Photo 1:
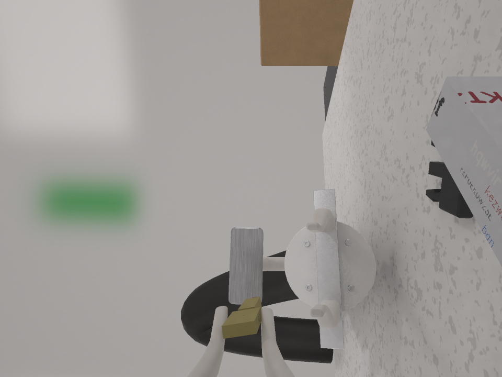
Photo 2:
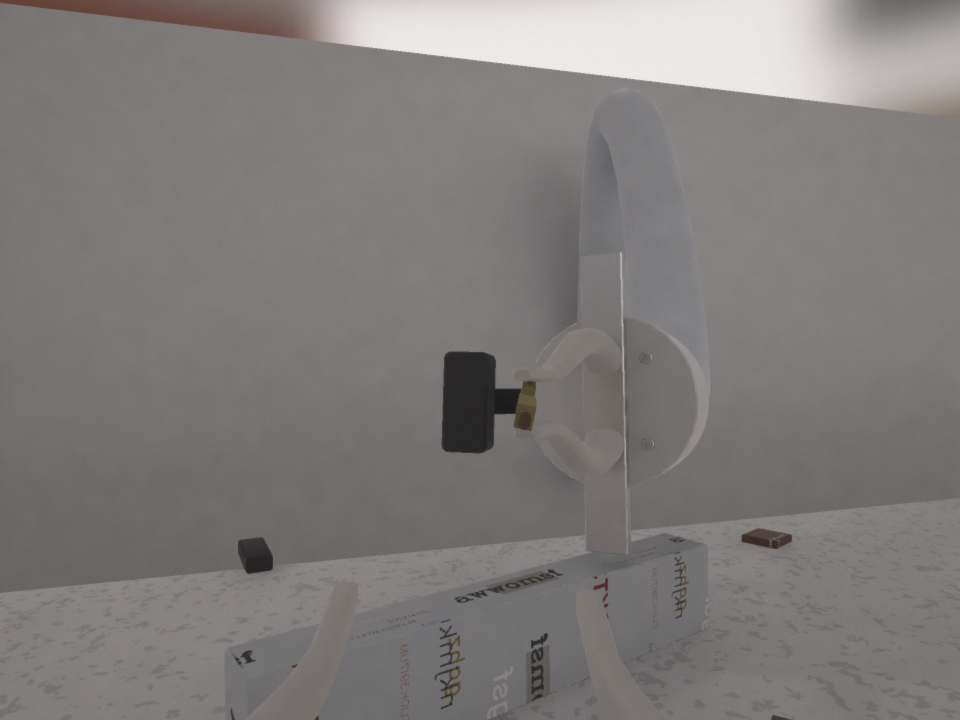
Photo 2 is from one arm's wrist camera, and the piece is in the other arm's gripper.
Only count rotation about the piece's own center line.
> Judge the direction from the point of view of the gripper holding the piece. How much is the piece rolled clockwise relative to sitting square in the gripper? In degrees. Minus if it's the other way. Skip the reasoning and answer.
-12
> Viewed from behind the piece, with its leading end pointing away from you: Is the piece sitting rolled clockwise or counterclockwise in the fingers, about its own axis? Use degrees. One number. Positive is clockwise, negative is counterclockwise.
-12
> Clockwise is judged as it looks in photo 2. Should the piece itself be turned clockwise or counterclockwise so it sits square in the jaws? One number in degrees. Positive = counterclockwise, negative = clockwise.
12
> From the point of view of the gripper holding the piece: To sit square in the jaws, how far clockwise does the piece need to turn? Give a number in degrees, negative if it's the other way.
12
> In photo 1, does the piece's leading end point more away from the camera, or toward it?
Away
